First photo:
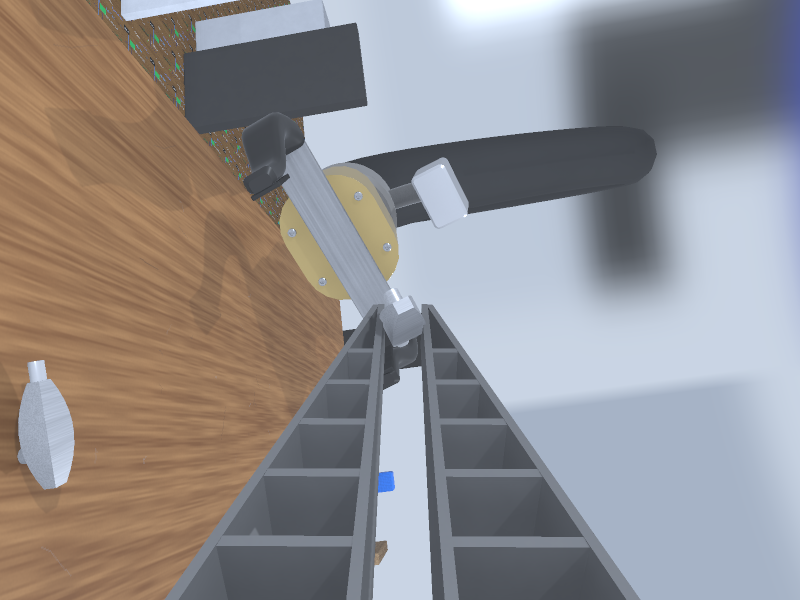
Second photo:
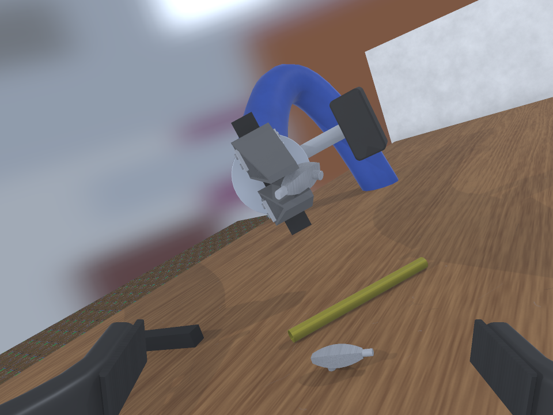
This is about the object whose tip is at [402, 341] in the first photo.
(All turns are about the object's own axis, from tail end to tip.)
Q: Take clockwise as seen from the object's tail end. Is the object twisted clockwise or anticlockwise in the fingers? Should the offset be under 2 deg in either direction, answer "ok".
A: anticlockwise
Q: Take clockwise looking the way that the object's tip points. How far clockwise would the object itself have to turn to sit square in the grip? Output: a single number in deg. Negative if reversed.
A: 27
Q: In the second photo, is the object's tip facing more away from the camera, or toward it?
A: toward
